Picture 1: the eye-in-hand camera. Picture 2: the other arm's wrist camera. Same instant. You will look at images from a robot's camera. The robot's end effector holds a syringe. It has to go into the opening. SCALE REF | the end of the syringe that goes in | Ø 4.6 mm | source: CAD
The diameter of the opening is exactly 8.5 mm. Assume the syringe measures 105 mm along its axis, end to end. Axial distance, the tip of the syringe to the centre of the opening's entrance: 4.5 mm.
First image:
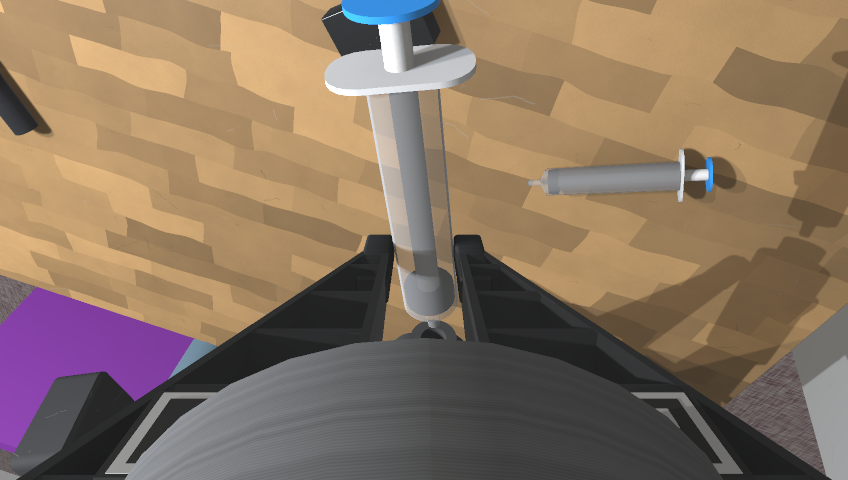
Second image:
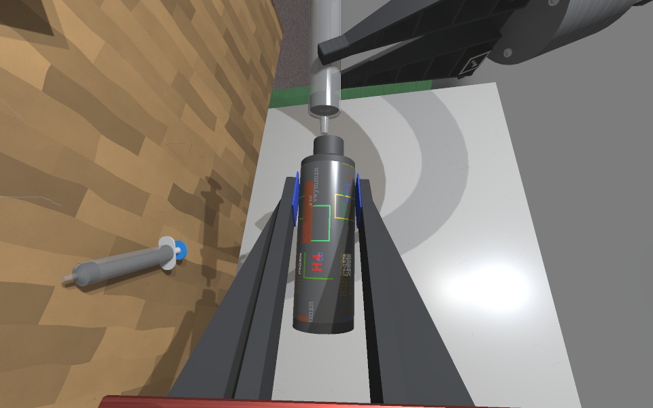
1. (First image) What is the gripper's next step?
Swing the syringe's rear end 6 degrees right, pivoting on its tip. Shift the syringe 2 mm toward the camera. Then push it straight in.
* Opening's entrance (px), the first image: (433, 338)
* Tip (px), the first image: (433, 323)
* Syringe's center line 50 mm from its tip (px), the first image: (418, 204)
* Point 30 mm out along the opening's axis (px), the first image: (434, 276)
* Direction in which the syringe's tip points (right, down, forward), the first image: [0.10, 0.73, 0.67]
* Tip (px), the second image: (324, 133)
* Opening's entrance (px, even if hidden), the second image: (328, 141)
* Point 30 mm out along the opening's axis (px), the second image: (330, 89)
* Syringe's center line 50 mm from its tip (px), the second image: (324, 42)
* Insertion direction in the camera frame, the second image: [-0.03, 0.98, -0.21]
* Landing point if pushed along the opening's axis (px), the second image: (323, 141)
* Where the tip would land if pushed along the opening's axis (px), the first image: (433, 332)
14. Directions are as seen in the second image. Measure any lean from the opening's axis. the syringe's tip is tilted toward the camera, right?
no
